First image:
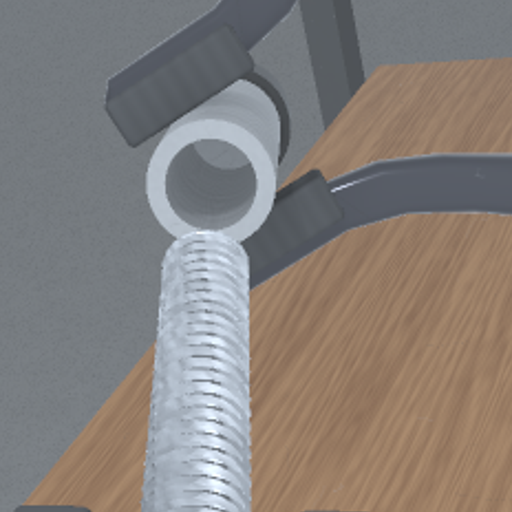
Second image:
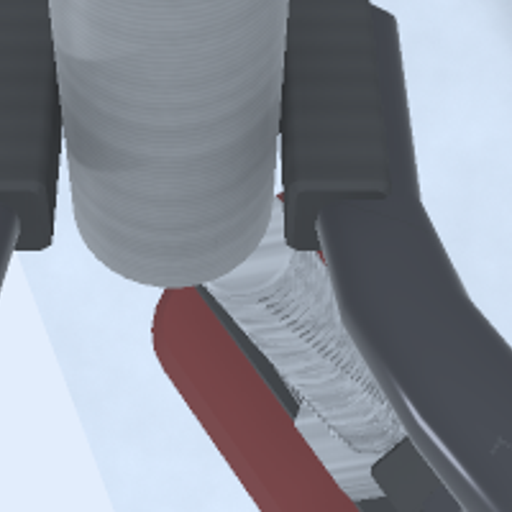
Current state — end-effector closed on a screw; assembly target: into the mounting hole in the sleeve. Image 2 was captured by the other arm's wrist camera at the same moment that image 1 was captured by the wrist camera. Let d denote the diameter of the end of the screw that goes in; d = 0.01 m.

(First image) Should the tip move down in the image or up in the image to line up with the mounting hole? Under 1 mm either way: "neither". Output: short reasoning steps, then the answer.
Tip at [206, 264], mounting hole at [210, 185]
Gap along the axis ≈ 12.1 mm
Pushed straight in, it lands at [213, 237]
Its miss has a component of 52.8 px down in the image
Scale that way ≈ 8.13 px/mm
Offset = 52.8 / 8.13 = 6.5 mm
Answer: Up
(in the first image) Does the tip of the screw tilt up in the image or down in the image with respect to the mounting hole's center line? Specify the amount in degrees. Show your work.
Tip at [206, 264]
30 mm back along its center line: [198, 444]
If it were straight, that would be at [182, 352]
The difference has a component of 97.5 px down in the image
At about 10.06 px/mm, that's 97.5 / 10.06 = 9.7 mm
Its tail end leans asin(9.7 / 30) = 19° that way, so its tip points up in the image
Answer: Up, 19 degrees
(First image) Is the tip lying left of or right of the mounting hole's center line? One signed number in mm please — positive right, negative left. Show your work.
Tip at [206, 264], mounting hole at [210, 185]
Gap along the axis ≈ 12.1 mm
Pushed straight in, it lands at [213, 237]
Its miss has a component of 2.6 px right
Scale that way ≈ 8.23 px/mm
Offset = 2.6 / 8.23 = 0.3 mm
Answer: 0.3
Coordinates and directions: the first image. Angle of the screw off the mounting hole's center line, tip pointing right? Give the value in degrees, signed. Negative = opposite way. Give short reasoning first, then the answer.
Tip at [206, 264]
30 mm back along its center line: [198, 444]
If it were straight, that would be at [182, 352]
The difference has a component of 13.8 px right
At about 10.8 px/mm, that's 13.8 / 10.8 = 1.3 mm
Its tail end leans asin(1.3 / 30) = 2° that way, so its tip points left
Answer: -2
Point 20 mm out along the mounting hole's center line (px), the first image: [197, 224]
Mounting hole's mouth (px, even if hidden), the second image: [172, 196]
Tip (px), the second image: [240, 239]
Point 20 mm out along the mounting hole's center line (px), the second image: [175, 317]
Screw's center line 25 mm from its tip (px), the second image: [308, 330]
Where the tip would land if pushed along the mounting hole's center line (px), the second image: [244, 161]
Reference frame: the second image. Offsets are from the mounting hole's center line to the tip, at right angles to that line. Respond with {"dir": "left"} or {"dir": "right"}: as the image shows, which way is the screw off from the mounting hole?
{"dir": "right"}
